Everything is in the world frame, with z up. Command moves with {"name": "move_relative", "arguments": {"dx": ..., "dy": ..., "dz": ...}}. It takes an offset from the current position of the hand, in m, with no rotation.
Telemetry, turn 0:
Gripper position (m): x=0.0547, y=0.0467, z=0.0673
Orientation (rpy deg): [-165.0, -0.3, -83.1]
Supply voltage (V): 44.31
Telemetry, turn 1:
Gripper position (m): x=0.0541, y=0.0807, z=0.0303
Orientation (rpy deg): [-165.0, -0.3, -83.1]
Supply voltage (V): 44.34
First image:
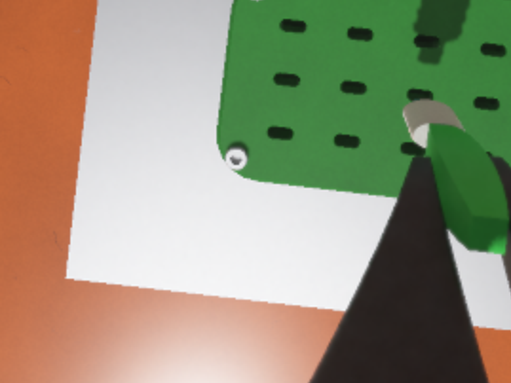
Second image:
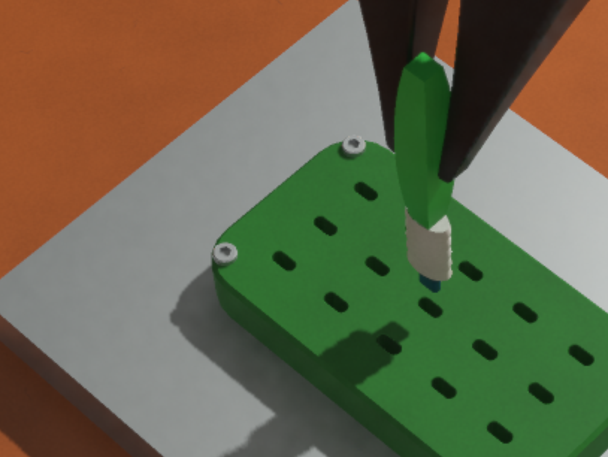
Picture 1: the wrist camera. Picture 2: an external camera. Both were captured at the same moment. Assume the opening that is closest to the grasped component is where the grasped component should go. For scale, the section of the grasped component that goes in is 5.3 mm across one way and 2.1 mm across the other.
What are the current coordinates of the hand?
x=0.0541, y=0.0807, z=0.0303
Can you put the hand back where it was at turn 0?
{"name": "move_relative", "arguments": {"dx": 0.0006, "dy": -0.0340, "dz": 0.0370}}
